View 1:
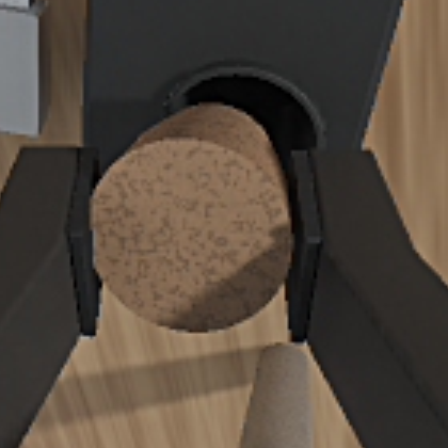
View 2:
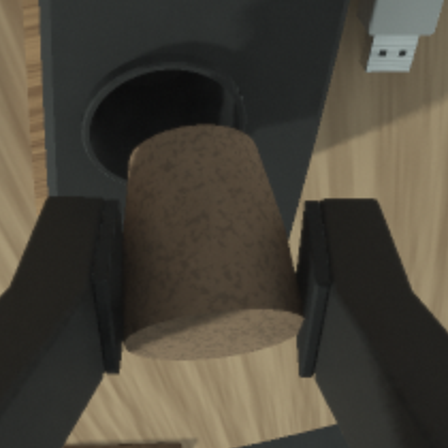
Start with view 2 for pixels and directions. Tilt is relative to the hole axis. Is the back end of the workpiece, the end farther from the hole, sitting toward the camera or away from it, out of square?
Away from it
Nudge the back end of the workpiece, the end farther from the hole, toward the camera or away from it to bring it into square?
Toward the camera
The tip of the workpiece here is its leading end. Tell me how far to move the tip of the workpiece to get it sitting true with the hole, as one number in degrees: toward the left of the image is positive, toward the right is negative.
5°
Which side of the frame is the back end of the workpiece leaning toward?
Left
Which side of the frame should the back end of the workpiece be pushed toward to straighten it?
Right
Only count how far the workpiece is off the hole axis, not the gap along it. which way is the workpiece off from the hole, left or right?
right
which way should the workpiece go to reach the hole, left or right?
left
